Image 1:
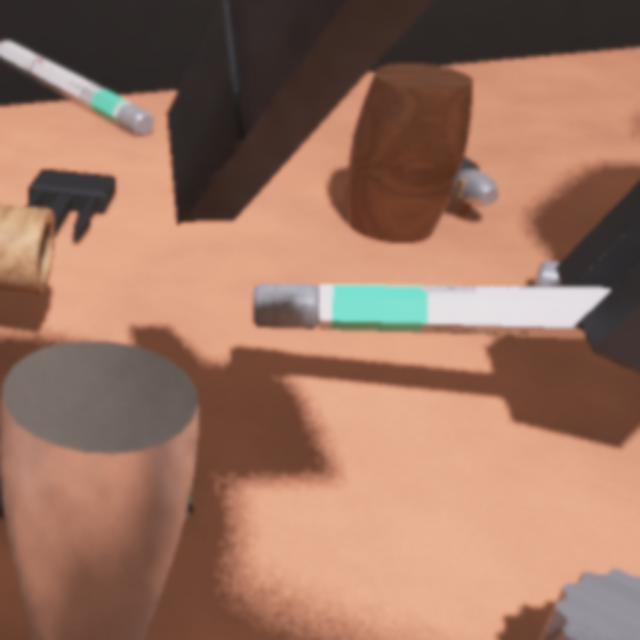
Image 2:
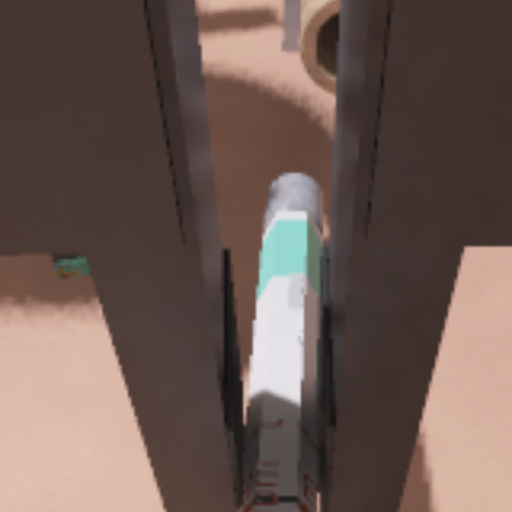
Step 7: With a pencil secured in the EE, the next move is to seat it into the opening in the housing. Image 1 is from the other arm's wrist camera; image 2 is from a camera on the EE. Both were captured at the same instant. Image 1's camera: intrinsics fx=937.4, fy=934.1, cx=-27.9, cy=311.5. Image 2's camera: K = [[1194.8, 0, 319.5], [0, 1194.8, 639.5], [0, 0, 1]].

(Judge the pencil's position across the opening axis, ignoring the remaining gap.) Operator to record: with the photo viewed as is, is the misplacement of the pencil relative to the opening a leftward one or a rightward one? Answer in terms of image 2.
Leftward
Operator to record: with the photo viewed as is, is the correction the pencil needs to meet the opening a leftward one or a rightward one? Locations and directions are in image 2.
Rightward
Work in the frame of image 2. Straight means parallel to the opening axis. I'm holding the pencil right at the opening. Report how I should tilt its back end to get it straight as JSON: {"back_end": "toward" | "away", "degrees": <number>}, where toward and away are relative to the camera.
{"back_end": "away", "degrees": 7}
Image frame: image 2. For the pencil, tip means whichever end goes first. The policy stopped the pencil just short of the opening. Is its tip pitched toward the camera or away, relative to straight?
Its tip is pitched away from the camera.
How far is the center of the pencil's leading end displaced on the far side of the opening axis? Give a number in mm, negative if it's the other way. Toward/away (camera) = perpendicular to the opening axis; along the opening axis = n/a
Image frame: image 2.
1
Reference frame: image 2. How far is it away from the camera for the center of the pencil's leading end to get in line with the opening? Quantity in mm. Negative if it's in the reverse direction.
-1
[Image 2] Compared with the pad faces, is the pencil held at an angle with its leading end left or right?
right
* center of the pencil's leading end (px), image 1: (253, 305)
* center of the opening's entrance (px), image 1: (46, 252)
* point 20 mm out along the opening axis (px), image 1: (133, 261)
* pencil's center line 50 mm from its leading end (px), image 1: (526, 312)
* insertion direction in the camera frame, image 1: [-0.96, -0.13, 0.26]
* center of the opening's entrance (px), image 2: (353, 48)
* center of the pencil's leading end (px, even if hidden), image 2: (295, 198)
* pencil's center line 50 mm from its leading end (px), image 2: (285, 369)
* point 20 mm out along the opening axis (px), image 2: (355, 105)
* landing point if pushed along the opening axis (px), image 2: (297, 53)
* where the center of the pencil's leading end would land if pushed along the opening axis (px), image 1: (35, 279)
